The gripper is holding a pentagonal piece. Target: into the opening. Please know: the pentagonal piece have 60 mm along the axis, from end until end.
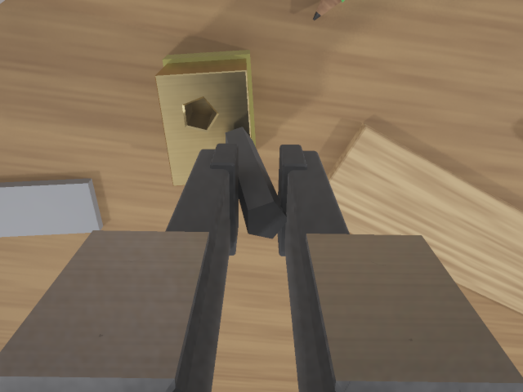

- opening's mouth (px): (199, 115)
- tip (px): (237, 140)
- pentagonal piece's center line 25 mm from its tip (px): (246, 166)
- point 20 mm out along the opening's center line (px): (193, 132)
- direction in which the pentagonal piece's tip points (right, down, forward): [-0.16, -0.44, 0.88]
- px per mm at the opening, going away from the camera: 2.6
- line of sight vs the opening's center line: 17.2°
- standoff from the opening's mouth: 3.1 mm
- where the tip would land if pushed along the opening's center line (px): (237, 138)
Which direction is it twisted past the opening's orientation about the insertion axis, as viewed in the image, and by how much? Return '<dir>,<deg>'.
clockwise,4.2
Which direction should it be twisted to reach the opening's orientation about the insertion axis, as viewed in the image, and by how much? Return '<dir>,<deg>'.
counterclockwise,4.2
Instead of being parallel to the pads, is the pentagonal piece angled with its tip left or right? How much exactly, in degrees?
9.6° left
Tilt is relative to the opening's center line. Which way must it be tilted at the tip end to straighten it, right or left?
right
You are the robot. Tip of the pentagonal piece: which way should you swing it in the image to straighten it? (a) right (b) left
a
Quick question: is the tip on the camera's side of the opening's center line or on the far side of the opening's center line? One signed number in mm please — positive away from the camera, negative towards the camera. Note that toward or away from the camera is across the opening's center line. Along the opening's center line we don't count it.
5.7
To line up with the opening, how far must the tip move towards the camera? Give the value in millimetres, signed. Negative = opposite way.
5.7
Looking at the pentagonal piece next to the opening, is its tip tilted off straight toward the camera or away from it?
Its tip is tilted off away from the camera.
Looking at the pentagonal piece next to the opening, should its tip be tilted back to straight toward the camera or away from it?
Its tip should be tilted back toward the camera.
